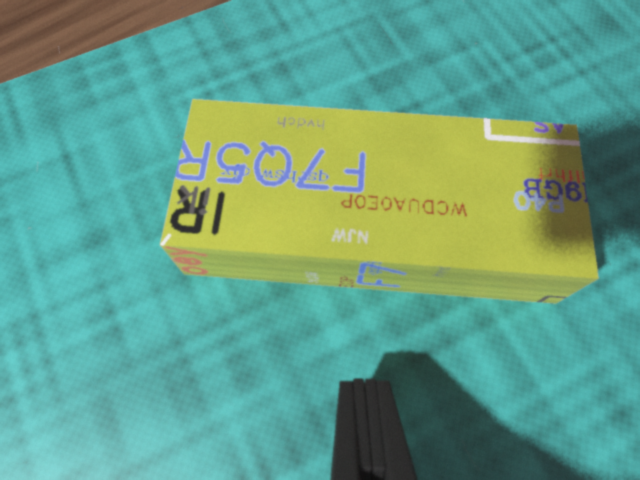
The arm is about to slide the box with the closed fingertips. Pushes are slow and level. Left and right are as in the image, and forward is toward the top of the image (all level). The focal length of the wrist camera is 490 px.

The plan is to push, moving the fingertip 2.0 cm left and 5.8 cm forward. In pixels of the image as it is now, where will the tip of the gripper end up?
[285, 181]

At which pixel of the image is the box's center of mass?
[374, 201]

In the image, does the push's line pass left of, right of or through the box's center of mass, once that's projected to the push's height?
Left of it

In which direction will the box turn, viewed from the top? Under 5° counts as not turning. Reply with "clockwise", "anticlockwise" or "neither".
clockwise

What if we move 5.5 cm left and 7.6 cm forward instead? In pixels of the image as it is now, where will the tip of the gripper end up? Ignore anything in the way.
[168, 126]
